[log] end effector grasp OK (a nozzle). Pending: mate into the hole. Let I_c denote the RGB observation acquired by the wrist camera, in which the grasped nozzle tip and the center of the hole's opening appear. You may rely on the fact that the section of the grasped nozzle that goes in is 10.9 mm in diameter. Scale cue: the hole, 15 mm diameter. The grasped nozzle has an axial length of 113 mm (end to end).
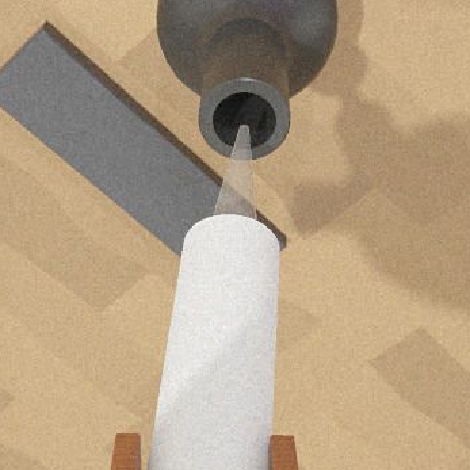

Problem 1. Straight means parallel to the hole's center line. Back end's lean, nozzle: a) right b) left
b

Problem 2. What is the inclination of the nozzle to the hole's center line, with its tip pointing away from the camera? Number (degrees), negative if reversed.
-10

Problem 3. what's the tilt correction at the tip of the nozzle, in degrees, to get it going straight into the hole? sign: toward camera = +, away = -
-10°

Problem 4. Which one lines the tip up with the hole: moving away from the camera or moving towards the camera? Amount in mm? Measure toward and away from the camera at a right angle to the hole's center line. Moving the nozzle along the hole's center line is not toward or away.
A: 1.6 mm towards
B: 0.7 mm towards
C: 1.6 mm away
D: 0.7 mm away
B

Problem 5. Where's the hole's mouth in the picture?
(244, 121)

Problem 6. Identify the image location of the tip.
(244, 128)

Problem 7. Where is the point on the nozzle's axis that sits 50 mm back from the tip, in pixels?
(227, 288)

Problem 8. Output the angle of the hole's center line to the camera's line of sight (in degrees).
27°

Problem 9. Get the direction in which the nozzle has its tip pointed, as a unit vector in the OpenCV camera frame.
[0.09, -0.67, 0.74]

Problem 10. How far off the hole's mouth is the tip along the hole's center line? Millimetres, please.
2.1 mm

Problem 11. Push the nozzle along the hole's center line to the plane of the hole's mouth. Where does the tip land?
(244, 124)

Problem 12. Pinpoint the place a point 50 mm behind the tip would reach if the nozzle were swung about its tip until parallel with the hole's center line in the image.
(241, 252)
